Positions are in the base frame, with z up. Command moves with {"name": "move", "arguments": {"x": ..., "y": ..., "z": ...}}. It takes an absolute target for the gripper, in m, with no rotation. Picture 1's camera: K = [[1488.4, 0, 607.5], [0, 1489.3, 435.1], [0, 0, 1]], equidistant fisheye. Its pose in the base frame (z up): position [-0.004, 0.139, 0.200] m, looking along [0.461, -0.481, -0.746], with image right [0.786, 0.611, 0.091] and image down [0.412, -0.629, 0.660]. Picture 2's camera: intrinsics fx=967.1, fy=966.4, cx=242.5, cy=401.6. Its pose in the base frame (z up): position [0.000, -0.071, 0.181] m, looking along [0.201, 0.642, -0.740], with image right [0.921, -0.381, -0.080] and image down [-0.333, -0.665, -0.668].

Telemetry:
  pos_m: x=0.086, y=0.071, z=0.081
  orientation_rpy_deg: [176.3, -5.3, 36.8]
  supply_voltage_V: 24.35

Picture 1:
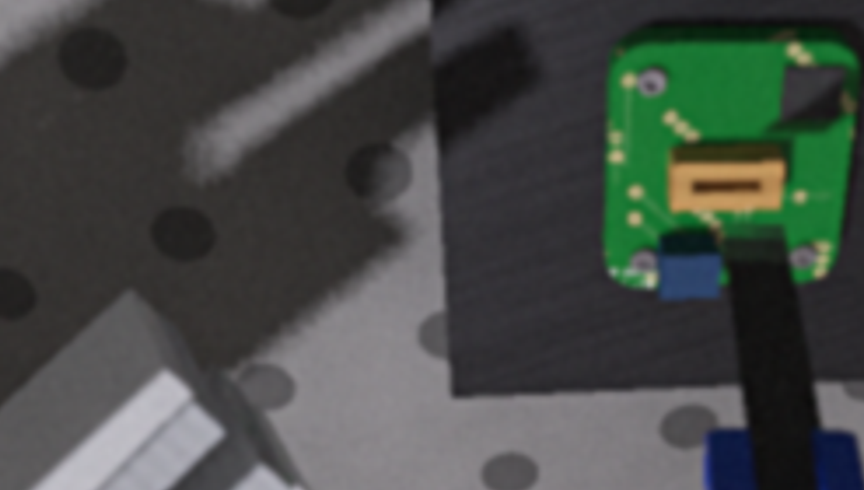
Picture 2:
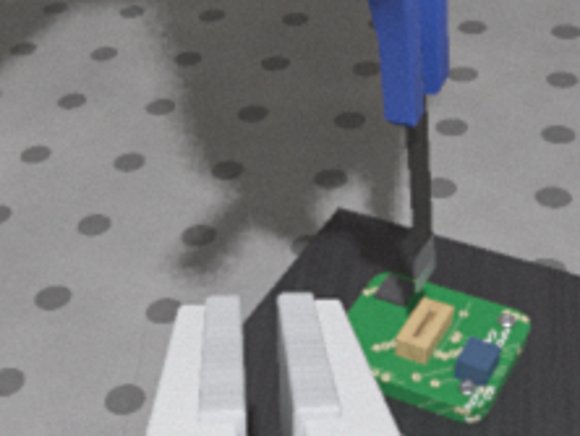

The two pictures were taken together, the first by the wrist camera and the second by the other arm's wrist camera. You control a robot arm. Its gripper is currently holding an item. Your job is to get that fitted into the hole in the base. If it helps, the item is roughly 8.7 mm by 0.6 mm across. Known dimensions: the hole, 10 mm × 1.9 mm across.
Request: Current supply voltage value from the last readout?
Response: 24.35 V

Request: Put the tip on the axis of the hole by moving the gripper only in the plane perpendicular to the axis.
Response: {"name": "move", "arguments": {"x": 0.086, "y": 0.069, "z": 0.081}}
